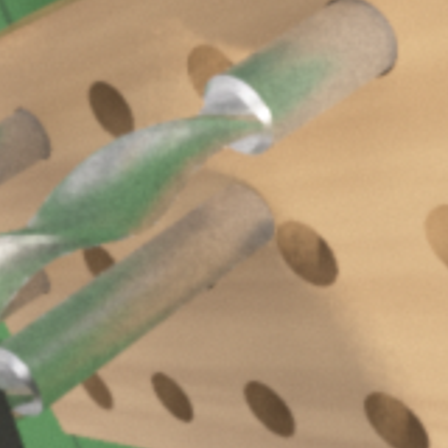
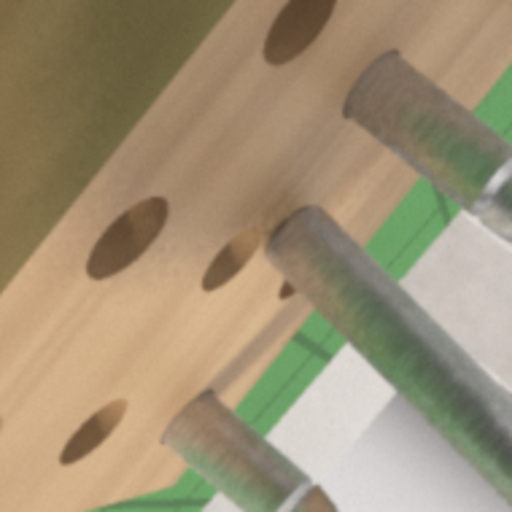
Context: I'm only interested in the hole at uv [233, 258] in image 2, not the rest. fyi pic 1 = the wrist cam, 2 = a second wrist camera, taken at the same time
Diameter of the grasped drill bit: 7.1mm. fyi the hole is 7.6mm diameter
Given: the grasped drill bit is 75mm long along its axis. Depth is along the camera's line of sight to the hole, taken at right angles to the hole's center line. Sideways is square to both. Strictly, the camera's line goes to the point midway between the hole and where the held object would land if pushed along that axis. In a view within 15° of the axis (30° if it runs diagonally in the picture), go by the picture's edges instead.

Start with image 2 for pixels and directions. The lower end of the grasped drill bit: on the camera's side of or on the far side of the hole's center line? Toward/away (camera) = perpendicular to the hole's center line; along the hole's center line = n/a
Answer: Far side
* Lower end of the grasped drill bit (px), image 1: (250, 212)
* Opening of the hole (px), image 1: (306, 253)
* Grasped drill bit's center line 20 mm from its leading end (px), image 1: (116, 309)
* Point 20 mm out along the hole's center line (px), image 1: (161, 359)
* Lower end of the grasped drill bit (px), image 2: (288, 227)
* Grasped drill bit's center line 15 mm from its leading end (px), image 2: (401, 340)
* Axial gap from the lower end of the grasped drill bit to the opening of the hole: 0.4 mm
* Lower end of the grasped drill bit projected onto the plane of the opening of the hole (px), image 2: (285, 224)
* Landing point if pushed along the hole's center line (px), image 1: (253, 210)

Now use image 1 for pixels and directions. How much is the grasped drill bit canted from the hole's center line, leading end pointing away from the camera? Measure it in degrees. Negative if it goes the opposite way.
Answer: 6
